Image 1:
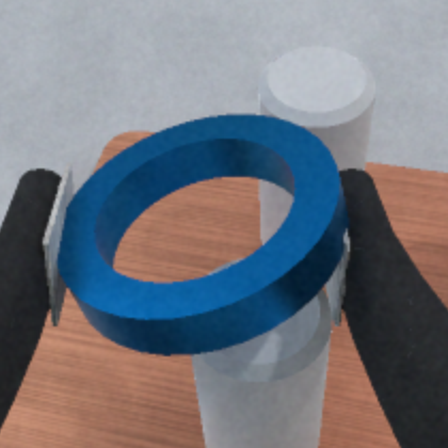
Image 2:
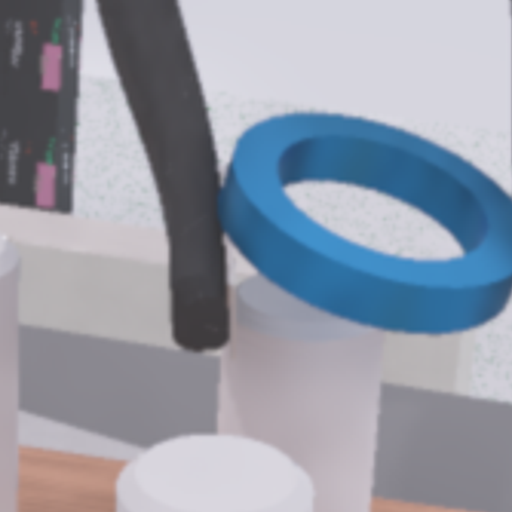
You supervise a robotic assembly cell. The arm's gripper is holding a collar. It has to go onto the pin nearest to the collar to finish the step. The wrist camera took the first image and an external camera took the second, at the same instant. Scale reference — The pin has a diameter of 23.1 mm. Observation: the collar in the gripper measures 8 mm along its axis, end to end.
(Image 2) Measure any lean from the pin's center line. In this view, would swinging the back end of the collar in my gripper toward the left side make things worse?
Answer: No

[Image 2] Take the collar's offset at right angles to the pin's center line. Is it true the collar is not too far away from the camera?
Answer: Yes

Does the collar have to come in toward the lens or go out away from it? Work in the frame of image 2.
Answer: out

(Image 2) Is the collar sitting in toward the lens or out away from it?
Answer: in

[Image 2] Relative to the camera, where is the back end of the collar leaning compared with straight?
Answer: Toward the camera

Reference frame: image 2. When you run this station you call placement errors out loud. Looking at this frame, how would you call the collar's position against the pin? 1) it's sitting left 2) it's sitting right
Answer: 2

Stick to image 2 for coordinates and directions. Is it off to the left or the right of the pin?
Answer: right
